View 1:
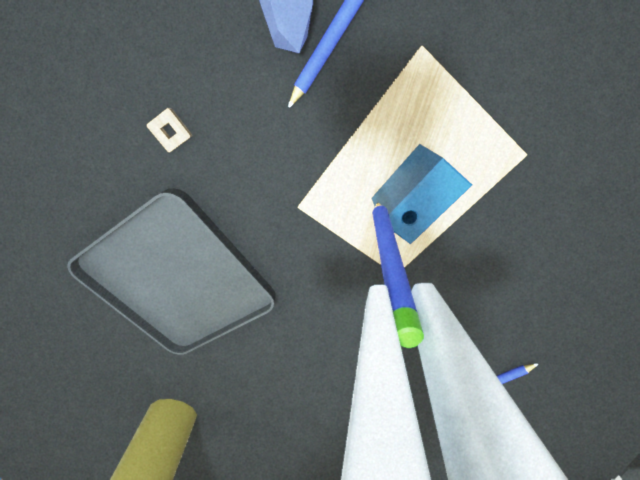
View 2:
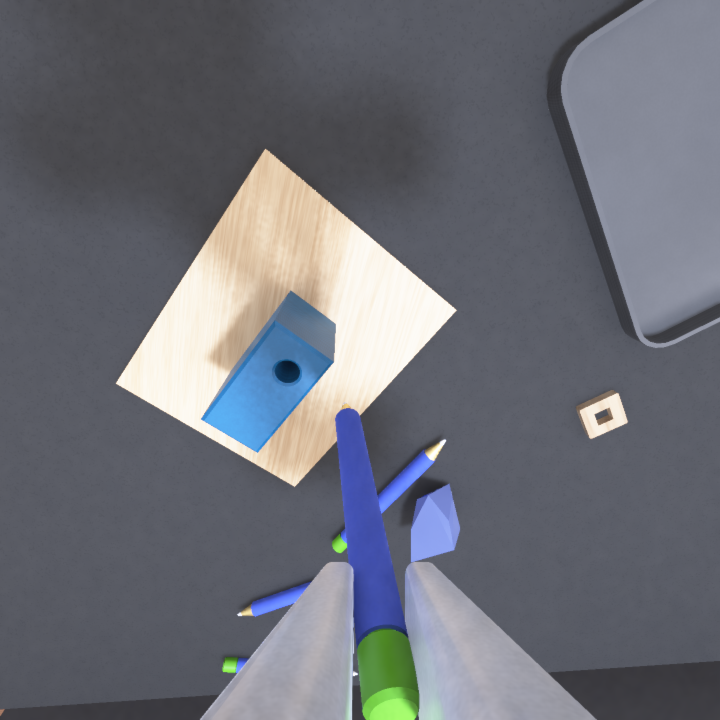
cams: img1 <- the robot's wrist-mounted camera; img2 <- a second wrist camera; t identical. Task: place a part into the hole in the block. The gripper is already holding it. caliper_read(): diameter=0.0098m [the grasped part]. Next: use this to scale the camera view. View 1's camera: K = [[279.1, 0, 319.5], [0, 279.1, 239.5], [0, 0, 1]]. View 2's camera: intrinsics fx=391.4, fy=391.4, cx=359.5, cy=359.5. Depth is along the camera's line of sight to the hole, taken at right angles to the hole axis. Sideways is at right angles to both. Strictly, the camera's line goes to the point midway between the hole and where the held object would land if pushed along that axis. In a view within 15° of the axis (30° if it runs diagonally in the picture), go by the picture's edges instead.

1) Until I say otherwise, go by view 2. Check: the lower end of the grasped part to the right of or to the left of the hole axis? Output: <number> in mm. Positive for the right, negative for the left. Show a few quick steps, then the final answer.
Leading end at (345, 402), hole at (287, 373)
Gap along the axis ≈ 3.0 mm
Pushed straight in, it lands at (345, 399)
Its miss has a component of 61.0 px to the right
Scale that way ≈ 2.38 px/mm
Offset = 61.0 / 2.38 = 25.6 mm
Answer: 25.6
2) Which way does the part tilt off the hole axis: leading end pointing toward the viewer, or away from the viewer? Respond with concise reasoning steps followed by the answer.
Leading end at (345, 402)
50 mm back along its center line: (356, 475)
If it were straight, that would be at (345, 483)
The difference has a component of 8.2 px toward the viewer
At about 2.64 px/mm, that's 8.2 / 2.64 = 3.1 mm
Its back end leans asin(3.1 / 50) = 4° that way, so its leading end points away from the viewer
Answer: away
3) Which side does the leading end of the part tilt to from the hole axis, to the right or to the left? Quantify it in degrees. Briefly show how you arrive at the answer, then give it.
Leading end at (345, 402)
50 mm back along its center line: (356, 475)
If it were straight, that would be at (345, 483)
The difference has a component of 9.1 px to the right
At about 3.25 px/mm, that's 9.1 / 3.25 = 2.8 mm
Its back end leans asin(2.8 / 50) = 3° that way, so its leading end points to the left
Answer: left, 3°
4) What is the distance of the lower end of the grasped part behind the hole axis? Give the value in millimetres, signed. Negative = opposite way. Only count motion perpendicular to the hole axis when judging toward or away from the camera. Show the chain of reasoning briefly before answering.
View 2: leading end at (345, 402), hole at (287, 373)
View 1: leading end at (377, 203), hole at (410, 218)
Let g be the gap along the axis, d the offset away from view 2's camera, and s the offset to the right in view 2
s ≈ 25.7 mm
In view 2 it looks 5.2 mm out along the axis: 0.44 g + 0.88 d - 0.16 s = 5.2
In view 1 it looks -19.8 mm out along the axis: 0.49 g - 0.62 d - 0.61 s = -19.8
Solving: g = 3.0 mm, d = 9.1 mm
Answer: 9.1
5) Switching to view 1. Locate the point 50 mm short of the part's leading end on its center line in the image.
(387, 242)
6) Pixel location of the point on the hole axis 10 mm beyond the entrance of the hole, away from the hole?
(414, 224)
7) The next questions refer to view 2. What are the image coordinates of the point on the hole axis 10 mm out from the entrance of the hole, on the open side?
(283, 383)
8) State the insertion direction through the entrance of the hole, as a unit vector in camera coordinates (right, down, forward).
[-0.04, -0.39, 0.92]
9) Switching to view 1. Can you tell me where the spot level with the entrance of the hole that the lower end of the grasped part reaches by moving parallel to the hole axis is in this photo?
(377, 201)
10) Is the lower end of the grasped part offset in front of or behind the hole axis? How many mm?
in front, 23.5 mm
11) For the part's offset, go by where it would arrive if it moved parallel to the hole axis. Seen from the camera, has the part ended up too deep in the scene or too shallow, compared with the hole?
Too shallow
